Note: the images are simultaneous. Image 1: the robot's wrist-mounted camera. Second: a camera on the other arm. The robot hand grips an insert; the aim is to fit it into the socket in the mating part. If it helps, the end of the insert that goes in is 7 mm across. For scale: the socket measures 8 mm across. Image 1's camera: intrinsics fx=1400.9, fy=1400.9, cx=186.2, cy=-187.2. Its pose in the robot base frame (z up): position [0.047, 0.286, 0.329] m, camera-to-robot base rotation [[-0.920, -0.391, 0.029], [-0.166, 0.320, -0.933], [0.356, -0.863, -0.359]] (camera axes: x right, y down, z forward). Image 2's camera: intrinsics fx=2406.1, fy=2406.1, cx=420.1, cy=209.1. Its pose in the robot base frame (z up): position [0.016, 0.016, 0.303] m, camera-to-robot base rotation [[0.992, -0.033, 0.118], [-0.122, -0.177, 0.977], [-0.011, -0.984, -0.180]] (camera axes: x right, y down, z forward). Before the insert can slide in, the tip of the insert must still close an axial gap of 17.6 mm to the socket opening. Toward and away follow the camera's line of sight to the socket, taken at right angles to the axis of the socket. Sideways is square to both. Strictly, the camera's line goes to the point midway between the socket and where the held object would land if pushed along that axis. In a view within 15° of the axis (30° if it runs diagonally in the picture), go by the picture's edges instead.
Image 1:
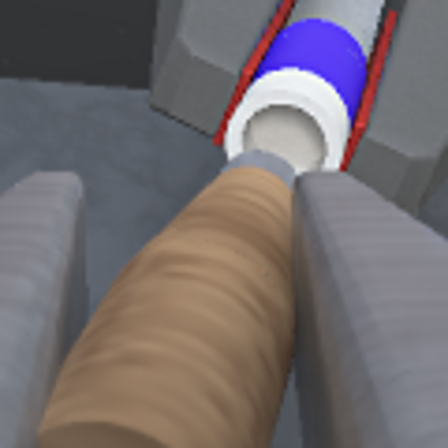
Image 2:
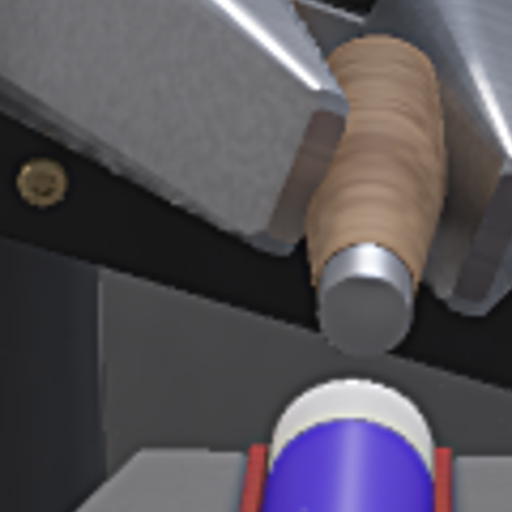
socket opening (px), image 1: [283, 146]
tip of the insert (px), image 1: [260, 191]
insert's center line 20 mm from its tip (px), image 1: [214, 295]
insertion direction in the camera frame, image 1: [0.22, -0.14, 0.96]
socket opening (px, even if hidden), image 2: [352, 455]
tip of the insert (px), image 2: [363, 316]
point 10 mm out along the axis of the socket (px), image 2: [355, 396]
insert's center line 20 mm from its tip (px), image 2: [370, 214]
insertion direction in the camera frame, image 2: [0.00, 0.32, -0.95]
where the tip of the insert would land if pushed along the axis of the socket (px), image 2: [358, 411]
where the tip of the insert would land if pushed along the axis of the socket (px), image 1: [292, 115]
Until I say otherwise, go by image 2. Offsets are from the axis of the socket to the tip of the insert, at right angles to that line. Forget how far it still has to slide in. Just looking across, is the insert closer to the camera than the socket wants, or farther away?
closer
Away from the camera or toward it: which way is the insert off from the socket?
toward
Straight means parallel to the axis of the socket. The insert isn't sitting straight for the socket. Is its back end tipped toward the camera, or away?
Toward
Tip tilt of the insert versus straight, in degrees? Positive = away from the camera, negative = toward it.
+3°
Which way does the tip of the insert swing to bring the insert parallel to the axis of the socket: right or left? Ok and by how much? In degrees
0 degrees
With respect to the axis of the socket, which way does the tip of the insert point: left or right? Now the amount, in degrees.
0 degrees
